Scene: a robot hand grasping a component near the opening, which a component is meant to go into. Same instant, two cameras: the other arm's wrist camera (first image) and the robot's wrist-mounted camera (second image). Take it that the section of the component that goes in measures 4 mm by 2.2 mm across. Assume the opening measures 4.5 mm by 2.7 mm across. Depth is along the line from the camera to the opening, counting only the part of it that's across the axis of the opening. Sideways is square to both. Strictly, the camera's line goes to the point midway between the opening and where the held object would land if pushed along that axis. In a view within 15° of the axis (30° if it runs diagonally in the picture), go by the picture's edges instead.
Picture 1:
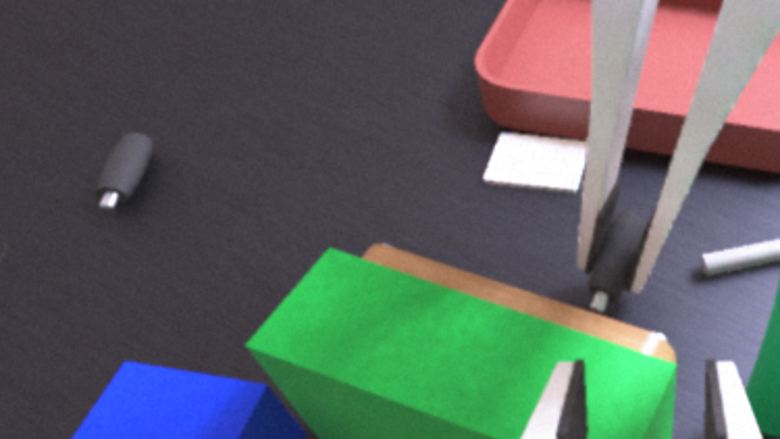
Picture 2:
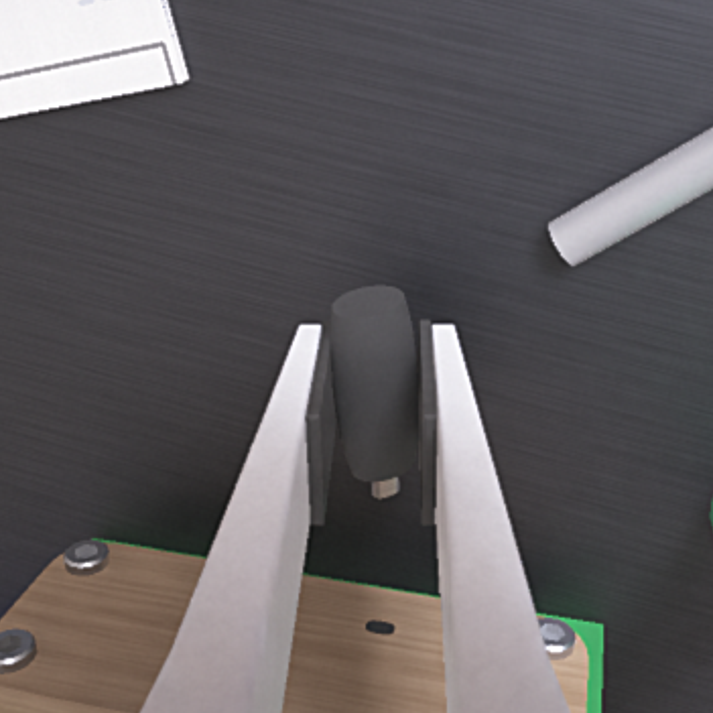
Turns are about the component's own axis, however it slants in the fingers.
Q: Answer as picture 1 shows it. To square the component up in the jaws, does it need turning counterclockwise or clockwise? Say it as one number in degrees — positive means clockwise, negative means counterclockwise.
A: -23

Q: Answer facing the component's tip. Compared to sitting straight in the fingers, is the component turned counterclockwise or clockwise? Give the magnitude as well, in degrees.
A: 23° clockwise
